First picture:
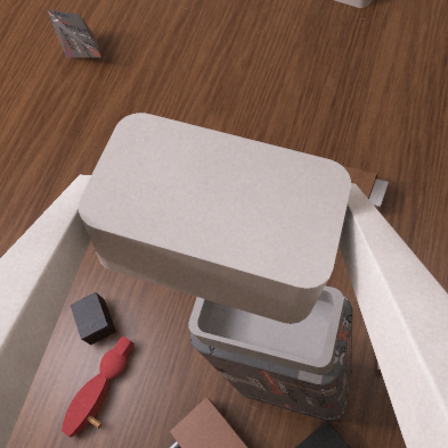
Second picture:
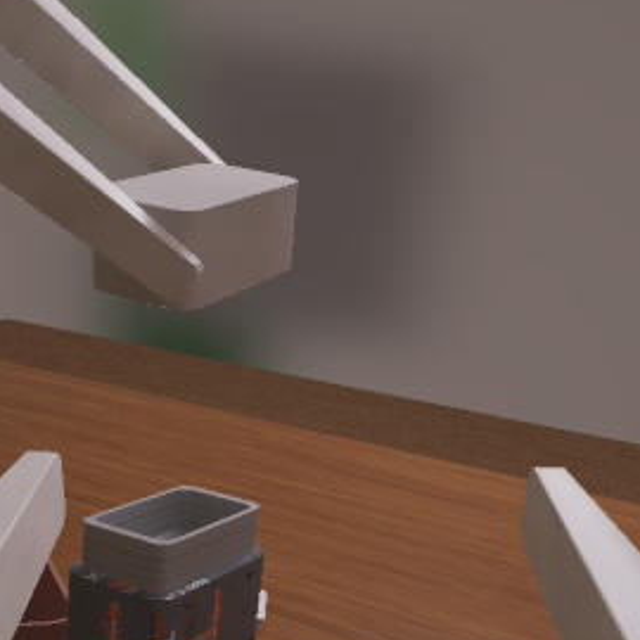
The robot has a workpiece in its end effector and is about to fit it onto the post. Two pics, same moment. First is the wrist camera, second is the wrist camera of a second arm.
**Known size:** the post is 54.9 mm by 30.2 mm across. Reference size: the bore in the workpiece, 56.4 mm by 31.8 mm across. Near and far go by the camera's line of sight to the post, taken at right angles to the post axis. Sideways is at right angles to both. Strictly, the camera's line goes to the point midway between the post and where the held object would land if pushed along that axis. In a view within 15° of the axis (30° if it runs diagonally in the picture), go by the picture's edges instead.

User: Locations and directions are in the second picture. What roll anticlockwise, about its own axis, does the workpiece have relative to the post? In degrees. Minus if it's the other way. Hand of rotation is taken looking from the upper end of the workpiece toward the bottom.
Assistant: 0

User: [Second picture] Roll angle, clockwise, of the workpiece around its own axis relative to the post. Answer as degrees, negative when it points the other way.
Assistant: 0

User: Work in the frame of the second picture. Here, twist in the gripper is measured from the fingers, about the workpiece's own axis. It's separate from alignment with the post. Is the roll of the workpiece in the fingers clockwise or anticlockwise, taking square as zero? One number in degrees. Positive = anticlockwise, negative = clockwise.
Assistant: -15

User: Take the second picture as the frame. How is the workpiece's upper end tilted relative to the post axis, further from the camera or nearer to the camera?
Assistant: nearer

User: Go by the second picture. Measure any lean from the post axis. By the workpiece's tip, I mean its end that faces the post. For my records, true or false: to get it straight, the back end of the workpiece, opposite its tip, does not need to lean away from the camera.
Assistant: False

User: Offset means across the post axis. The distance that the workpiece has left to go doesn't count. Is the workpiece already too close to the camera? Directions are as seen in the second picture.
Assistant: No

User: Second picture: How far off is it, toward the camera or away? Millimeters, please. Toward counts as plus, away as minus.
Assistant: -4.4 mm

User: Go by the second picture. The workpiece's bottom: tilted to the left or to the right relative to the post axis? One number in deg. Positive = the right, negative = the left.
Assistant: 3

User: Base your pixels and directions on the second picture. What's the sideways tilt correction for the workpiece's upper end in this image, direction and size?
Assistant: Right, 3°

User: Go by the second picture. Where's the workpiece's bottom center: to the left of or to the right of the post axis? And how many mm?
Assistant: 0.0 mm
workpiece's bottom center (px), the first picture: [214, 239]
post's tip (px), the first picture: [264, 311]
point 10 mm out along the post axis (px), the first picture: [260, 303]
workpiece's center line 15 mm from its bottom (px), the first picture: [215, 213]
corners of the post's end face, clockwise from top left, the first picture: [208, 261], [345, 290], [329, 370], [185, 332]
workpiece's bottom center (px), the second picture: [196, 276]
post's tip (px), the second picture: [176, 512]
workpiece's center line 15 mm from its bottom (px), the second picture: [198, 222]
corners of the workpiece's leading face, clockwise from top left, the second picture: [82, 286], [203, 245], [297, 266], [187, 314]
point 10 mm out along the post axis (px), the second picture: [179, 480]
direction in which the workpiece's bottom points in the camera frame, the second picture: [-0.07, 0.86, 0.50]
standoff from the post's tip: 69.0 mm
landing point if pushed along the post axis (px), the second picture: [177, 508]
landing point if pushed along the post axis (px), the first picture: [253, 315]

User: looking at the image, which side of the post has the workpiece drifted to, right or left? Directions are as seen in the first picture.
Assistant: left

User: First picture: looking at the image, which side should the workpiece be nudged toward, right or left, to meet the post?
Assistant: right
